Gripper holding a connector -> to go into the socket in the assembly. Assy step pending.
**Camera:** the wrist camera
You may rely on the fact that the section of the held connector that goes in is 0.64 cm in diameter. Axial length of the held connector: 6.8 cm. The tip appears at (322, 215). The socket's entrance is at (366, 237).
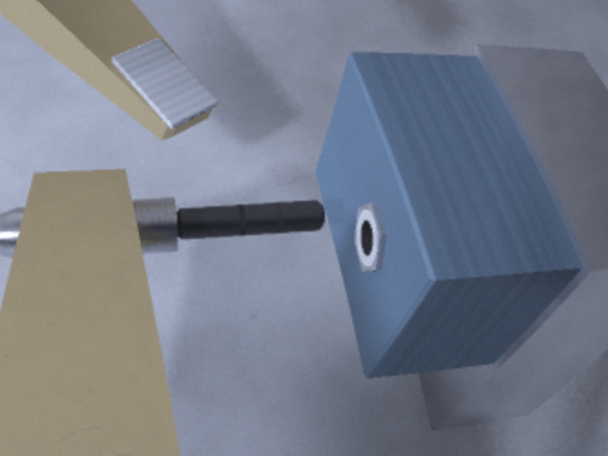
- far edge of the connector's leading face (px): (319, 215)
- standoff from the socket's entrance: 6.9 mm
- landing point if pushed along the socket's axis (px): (353, 213)
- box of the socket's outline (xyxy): [360, 219, 373, 256]
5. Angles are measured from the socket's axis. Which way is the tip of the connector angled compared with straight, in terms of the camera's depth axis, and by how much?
Toward the camera, 2°
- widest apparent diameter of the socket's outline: 37 px
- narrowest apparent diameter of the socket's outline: 13 px
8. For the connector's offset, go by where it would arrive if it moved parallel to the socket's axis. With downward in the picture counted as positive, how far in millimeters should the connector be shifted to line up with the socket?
+4.9 mm
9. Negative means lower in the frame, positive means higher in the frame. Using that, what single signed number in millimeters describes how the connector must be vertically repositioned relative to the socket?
-4.9 mm
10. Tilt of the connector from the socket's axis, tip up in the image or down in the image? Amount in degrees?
up, 1 degree
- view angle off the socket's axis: 69 degrees
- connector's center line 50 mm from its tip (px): (75, 230)
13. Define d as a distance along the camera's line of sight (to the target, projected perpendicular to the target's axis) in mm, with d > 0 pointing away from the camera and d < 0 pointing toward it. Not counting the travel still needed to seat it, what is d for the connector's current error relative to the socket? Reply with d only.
7.2
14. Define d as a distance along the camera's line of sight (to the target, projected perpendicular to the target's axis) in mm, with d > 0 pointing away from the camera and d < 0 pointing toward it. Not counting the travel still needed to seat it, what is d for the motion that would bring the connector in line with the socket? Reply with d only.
-7.2
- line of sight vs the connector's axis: 74 degrees
